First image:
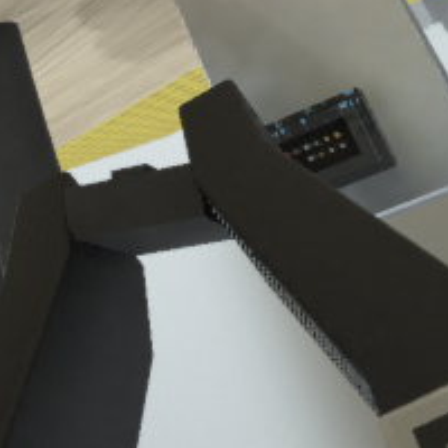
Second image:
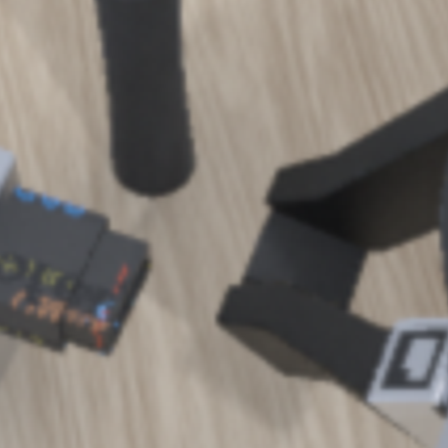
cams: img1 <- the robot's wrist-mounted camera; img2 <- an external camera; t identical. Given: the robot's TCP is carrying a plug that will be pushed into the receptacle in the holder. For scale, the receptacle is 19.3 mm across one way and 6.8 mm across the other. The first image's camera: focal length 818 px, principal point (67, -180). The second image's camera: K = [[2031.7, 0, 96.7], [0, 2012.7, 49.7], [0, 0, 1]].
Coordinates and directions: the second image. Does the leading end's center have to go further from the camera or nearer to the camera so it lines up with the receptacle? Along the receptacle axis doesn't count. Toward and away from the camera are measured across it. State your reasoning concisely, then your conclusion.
Leading end at (253, 249), receptacle at (129, 299)
Gap along the axis ≈ 20.7 mm
Pushed straight in, it lands at (162, 220)
Its miss has a component of 6.7 px further from the camera
Scale that way ≈ 1.12 px/mm
Offset = 6.7 / 1.12 = 6.0 mm
=> Nearer
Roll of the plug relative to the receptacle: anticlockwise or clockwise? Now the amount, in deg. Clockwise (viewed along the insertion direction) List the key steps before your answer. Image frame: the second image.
Across its leading end, its midline runs from (240, 282) to (266, 217)
Matched to the receptacle, that would run from (238, 286) to (267, 213)
So it's rolled about 10° clockwise
=> Clockwise, 10°
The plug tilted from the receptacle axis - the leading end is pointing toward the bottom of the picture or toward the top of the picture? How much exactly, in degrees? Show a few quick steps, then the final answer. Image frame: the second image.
Leading end at (253, 249)
20 mm back along its center line: (340, 287)
If it were straight, that would be at (343, 278)
The difference has a component of 8.6 px toward the bottom of the picture
At about 4.73 px/mm, that's 8.6 / 4.73 = 1.8 mm
Its tail end leans asin(1.8 / 20) = 5° that way, so its leading end points toward the top of the picture
=> Up, 5°
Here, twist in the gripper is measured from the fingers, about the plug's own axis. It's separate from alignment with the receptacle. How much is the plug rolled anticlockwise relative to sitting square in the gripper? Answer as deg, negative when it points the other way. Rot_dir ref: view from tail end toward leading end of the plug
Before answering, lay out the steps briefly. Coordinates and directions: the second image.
Across its leading end, its midline runs from (240, 282) to (266, 217)
Square in the fingers, that would run from (237, 288) to (268, 212)
So it's rolled about 16° clockwise
=> -16
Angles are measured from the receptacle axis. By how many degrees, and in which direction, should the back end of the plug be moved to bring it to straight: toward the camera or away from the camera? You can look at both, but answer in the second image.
13°, toward the camera
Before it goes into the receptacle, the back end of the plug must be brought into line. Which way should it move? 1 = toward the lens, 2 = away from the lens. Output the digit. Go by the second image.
1
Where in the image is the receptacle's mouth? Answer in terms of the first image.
(302, 155)
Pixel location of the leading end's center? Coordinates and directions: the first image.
(188, 224)
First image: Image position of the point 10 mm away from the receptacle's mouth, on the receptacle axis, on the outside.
(295, 157)
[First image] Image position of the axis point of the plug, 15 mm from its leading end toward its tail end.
(152, 210)
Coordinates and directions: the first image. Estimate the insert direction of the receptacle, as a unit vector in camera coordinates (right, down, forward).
[0.36, 0.32, 0.87]
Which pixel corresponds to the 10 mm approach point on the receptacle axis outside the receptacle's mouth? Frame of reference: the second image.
(173, 314)
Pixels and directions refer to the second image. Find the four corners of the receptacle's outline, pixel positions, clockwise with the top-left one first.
(146, 255), (148, 271), (113, 345), (111, 329)
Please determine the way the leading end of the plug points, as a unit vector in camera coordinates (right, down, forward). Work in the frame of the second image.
[-0.92, -0.39, 0.07]
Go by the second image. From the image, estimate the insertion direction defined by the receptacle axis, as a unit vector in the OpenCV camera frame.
[-0.92, -0.27, 0.29]
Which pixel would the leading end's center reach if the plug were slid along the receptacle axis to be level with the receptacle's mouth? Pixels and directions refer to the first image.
(214, 211)
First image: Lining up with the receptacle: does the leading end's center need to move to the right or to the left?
Right
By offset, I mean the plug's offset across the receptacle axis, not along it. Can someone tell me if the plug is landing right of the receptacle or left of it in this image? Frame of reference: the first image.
It's landing left of it.
